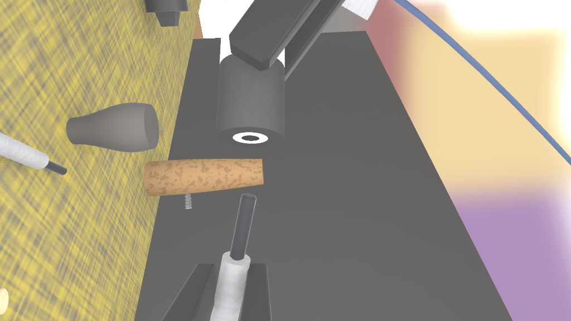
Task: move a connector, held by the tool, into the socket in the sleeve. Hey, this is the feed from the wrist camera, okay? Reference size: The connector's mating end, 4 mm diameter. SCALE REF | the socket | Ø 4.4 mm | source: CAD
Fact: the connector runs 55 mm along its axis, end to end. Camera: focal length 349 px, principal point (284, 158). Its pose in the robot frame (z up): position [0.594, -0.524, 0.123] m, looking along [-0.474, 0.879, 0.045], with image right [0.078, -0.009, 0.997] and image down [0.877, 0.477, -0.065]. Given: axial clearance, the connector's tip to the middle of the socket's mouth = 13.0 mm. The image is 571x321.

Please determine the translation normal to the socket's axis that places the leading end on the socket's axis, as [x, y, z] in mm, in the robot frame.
[1.8, -7.2, 0.4]
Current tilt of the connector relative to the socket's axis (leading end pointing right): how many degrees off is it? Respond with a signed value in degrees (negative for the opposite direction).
9
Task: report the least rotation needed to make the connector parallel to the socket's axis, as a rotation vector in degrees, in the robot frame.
[1, -12, -26]
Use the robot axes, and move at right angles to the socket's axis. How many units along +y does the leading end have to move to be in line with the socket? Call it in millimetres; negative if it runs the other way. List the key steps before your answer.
Move right ≈ -0.1 mm, along [0.06, 0.09, 0.99]
Move to the far side ≈ -7.4 mm, along [-0.24, 0.97, -0.07]
y: -0.1 × 0.09 + -7.4 × 0.97 = -7.2 mm
Answer: -7.2
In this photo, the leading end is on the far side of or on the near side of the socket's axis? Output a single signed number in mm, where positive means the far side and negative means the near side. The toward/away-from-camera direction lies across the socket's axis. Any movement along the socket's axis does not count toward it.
7.4
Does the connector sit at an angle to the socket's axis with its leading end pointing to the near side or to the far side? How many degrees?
27° to the near side
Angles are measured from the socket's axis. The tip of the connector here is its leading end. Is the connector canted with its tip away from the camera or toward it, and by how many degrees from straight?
Tip toward the camera, 27°
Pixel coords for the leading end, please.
(249, 194)
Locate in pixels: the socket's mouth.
(250, 138)
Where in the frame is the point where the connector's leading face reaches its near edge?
(248, 196)
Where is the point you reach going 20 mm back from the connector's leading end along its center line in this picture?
(235, 264)
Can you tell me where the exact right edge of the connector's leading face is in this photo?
(254, 195)
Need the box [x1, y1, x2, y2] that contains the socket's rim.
[241, 135, 259, 140]
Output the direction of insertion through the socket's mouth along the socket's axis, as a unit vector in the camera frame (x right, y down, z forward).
[0.00, -0.97, 0.26]
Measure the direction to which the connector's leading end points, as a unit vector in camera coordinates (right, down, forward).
[0.21, -0.96, -0.19]
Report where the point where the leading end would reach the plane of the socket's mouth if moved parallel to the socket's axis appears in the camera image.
(250, 146)
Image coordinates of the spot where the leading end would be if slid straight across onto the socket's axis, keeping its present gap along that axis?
(249, 189)
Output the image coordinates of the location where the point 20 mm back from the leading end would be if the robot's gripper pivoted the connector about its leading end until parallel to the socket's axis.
(247, 276)
